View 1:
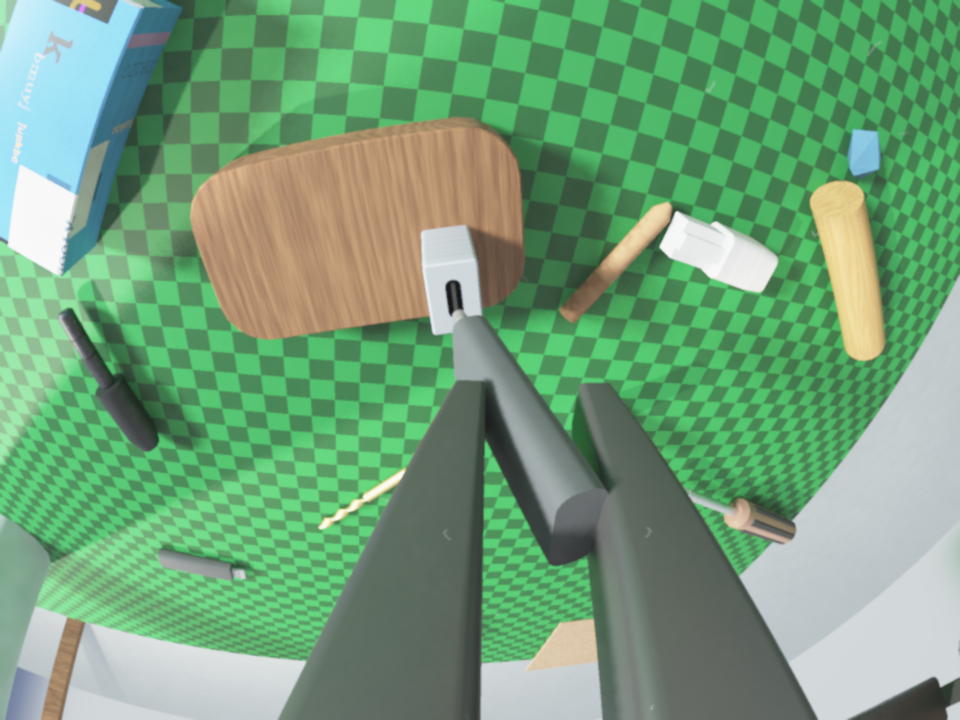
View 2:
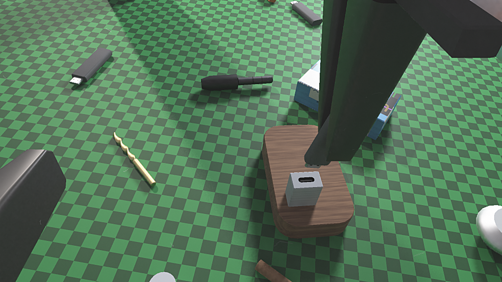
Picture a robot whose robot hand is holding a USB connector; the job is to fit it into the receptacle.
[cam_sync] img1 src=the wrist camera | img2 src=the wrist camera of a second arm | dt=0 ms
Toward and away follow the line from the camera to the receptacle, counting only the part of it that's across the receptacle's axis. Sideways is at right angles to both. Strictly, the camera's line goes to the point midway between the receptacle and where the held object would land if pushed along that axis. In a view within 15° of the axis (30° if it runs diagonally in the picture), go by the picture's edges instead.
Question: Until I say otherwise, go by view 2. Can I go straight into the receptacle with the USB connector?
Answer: No. Tilt the USB connector's back end 8° left and 9° away from the camera, pivoting on its tip. Roll it 5° counterclockwise, as seen from its back end. Move the USB connector 1 mm left. Then push it straight in.
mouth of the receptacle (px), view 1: (454, 299)
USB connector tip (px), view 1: (459, 329)
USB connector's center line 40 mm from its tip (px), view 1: (552, 488)
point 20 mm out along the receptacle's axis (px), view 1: (463, 358)
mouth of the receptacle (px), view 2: (306, 179)
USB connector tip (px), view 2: (312, 166)
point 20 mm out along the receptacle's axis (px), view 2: (314, 156)
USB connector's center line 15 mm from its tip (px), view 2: (321, 152)
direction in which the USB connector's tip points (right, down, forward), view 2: [-0.15, 0.50, 0.85]
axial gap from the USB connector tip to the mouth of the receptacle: 12 mm
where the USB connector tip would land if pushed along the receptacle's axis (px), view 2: (307, 179)
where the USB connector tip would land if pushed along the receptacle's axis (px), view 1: (454, 296)

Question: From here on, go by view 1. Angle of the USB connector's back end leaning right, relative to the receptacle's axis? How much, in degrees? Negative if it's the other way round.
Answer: 11

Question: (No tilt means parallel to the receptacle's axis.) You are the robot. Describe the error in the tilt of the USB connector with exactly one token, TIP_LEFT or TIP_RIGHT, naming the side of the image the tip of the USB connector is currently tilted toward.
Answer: TIP_LEFT
